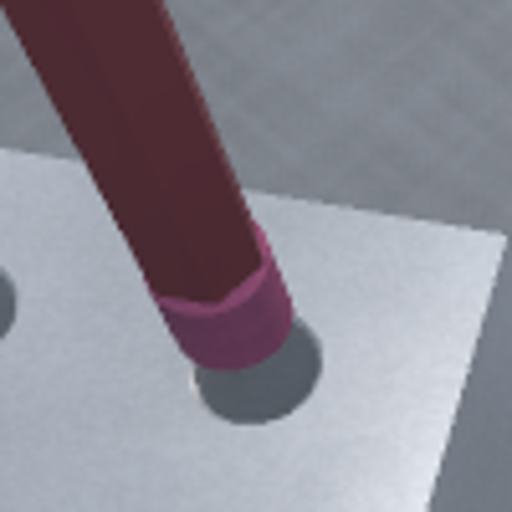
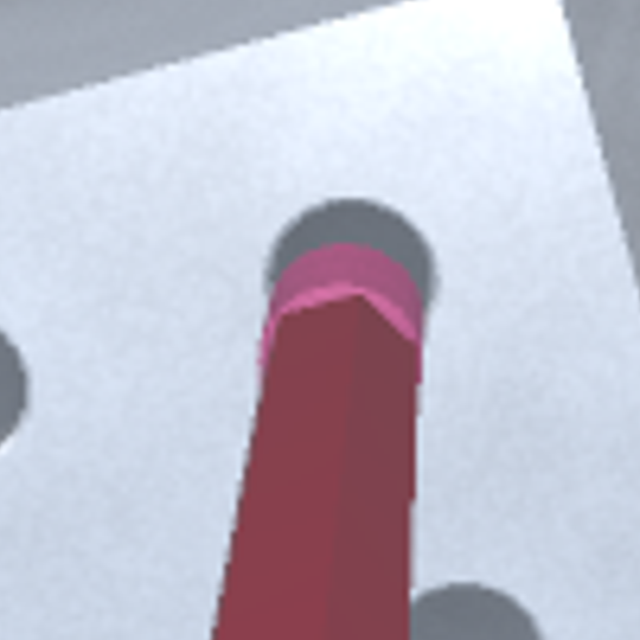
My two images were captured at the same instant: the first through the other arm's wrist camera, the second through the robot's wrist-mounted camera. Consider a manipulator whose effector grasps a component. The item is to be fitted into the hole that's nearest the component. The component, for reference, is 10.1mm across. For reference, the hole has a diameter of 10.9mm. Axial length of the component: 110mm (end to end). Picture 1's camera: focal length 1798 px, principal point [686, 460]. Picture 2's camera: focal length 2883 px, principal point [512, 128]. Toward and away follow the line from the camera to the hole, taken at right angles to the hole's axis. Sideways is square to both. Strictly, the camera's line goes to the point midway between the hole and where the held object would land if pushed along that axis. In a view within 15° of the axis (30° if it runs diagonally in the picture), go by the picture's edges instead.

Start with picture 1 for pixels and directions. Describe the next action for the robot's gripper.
It's lined up and straight, so slide it straight in.
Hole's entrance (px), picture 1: [255, 365]
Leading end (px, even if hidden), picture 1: [235, 324]
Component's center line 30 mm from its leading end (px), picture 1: [133, 104]
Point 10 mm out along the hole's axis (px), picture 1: [228, 307]
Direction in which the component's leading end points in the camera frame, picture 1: [0.01, 0.44, 0.90]
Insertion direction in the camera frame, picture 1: [0.01, 0.44, 0.90]
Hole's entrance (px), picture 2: [351, 282]
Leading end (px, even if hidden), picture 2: [346, 314]
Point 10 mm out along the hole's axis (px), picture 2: [346, 328]
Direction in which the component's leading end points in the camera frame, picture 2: [-0.02, -0.24, 0.97]
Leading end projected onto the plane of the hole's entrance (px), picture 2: [350, 282]
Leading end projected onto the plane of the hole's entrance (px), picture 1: [254, 365]
